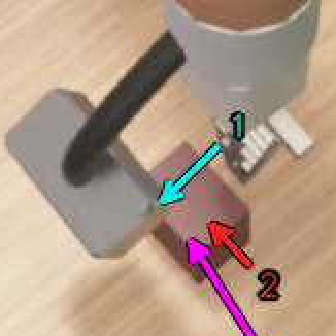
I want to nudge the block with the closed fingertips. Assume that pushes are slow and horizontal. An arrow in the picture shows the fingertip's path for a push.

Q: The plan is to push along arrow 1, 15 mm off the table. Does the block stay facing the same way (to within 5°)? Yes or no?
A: No
